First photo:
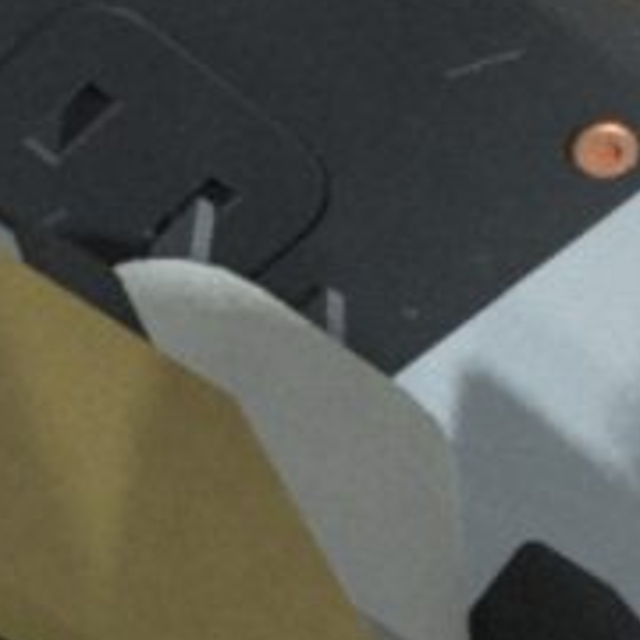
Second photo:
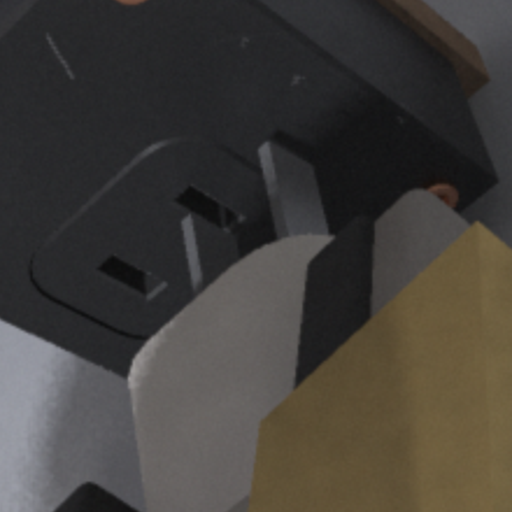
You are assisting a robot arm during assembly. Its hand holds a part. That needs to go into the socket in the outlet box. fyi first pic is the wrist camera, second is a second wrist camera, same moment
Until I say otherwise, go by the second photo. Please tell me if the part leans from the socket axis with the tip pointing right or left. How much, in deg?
2° right
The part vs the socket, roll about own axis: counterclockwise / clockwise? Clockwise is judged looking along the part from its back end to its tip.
counterclockwise
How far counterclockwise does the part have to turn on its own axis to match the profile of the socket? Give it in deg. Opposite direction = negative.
-4
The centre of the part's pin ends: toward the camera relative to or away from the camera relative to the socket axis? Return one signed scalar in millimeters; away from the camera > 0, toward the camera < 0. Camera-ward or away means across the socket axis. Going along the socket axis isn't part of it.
-7.4
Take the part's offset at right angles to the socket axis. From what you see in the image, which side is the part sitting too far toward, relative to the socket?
The right
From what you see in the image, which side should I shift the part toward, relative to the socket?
The left
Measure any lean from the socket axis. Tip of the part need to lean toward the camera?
No
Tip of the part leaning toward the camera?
Yes
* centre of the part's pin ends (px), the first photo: (246, 269)
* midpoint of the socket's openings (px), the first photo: (132, 169)
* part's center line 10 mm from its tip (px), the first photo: (239, 342)
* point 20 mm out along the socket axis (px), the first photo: (114, 320)
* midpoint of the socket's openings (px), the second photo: (168, 244)
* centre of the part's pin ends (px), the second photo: (246, 191)
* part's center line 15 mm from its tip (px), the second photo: (267, 297)
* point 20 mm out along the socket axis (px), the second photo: (198, 381)
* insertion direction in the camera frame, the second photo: [-0.25, -0.79, 0.57]
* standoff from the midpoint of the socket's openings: 2.1 mm
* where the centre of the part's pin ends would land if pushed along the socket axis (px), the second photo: (242, 178)
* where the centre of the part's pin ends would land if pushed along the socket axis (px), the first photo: (247, 254)
